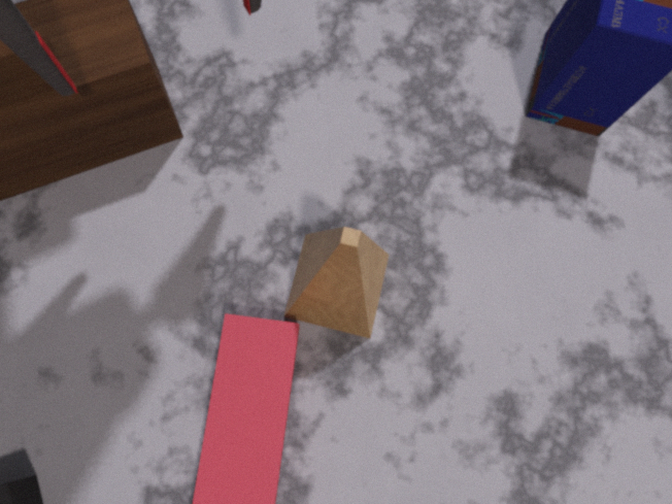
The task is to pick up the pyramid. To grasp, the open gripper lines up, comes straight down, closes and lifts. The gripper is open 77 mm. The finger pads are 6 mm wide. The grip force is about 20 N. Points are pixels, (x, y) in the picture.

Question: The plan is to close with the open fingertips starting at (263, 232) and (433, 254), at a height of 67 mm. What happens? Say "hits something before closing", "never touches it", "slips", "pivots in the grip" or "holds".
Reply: holds
